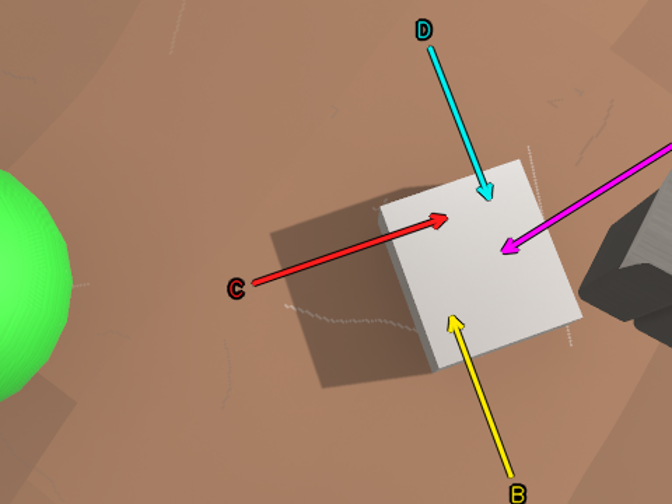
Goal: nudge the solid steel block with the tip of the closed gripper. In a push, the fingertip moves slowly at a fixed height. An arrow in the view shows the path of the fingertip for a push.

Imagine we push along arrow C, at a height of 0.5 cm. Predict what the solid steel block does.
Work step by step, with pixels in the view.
The push goes from (254, 283) to (444, 217).
In the view, it goes mostly right.
The center of mass is at (475, 267). Projected to the push's height, it's at (472, 270).
The push's line passes above the center of mass.
Pushing right, above the center of mass, turns it clockwise.
Answer: It slides, and turns clockwise by about 35° (seen from above).
